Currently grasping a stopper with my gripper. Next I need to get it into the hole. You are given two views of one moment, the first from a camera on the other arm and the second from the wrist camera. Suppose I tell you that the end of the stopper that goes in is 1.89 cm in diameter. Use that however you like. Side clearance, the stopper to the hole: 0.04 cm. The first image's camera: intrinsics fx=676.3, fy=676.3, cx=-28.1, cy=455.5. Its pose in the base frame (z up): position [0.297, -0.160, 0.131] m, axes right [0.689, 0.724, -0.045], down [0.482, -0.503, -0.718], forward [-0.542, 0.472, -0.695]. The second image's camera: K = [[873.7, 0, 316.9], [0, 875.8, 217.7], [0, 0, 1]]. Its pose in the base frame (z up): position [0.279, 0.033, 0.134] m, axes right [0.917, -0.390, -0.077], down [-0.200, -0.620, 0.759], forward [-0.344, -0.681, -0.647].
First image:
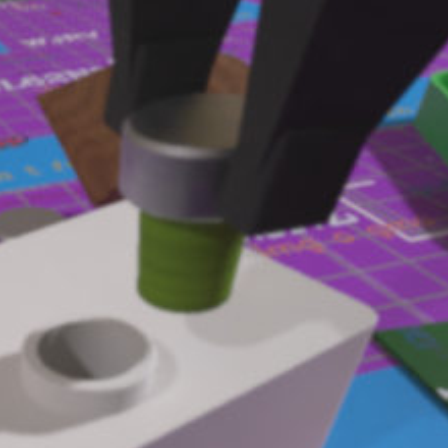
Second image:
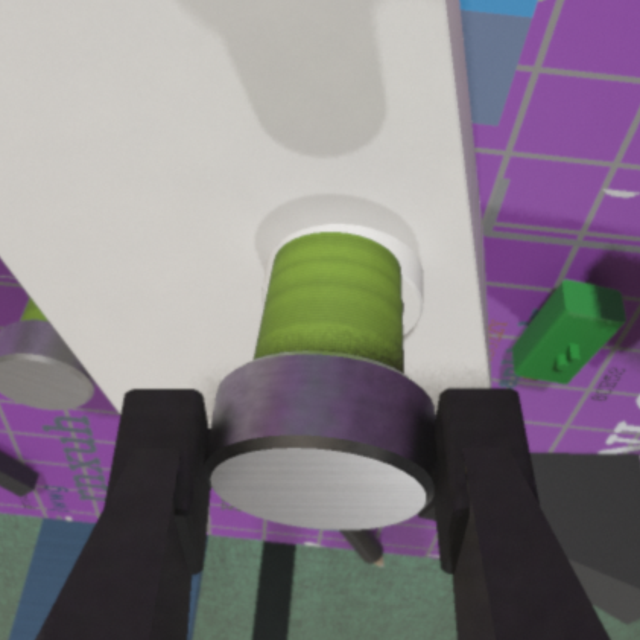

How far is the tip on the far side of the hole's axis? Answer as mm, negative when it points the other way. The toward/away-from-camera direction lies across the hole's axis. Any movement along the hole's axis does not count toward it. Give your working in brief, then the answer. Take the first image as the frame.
The first image: tip at [183, 288], hole at [88, 349]
The second image: tip at [337, 270], hole at [341, 307]
Let g be the gap along the axis, d the offset away from the first image's camera, and s the offset to the right in the first image
s ≈ 16.0 mm
In the first image it looks 12.5 mm out along the axis: 0.82 g + 0.57 d - 0.04 s = 12.5
In the second image it looks -4.9 mm out along the axis: 0.82 g - 0.31 d - 0.47 s = -4.9
Solving: g = 7.7 mm, d = 12.0 mm
Final answer: +12.0
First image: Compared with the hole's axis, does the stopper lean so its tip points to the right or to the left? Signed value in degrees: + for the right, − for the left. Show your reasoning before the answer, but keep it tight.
Tip at [183, 288]
30 mm back along its center line: [207, 123]
If it were straight, that would be at [215, 122]
The difference has a component of 8.2 px to the left
At about 6.51 px/mm, that's 8.2 / 6.51 = 1.3 mm
Its back end leans asin(1.3 / 30) = 2° that way, so its tip points to the right
Final answer: +2
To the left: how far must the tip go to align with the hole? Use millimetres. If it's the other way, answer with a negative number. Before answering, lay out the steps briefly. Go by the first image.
Tip at [183, 288], hole at [88, 349]
Gap along the axis ≈ 7.8 mm
Pushed straight in, it lands at [176, 323]
Its miss has a component of 83.9 px to the right
Scale that way ≈ 5.23 px/mm
Offset = 83.9 / 5.23 = 16.0 mm
Final answer: +16.0
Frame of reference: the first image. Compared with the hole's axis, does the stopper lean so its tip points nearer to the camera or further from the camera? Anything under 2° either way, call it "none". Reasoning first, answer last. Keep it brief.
Tip at [183, 288]
30 mm back along its center line: [207, 123]
If it were straight, that would be at [215, 122]
The difference has a component of 1.2 px nearer to the camera
At about 2.14 px/mm, that's 1.2 / 2.14 = 0.6 mm
Its back end leans asin(0.6 / 30) = 1° that way, so its tip points further from the camera
Final answer: none
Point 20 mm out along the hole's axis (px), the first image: [96, 252]
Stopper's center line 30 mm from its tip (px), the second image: [318, 487]
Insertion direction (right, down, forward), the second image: [0.08, -0.76, 0.65]
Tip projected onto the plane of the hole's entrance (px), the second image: [340, 226]
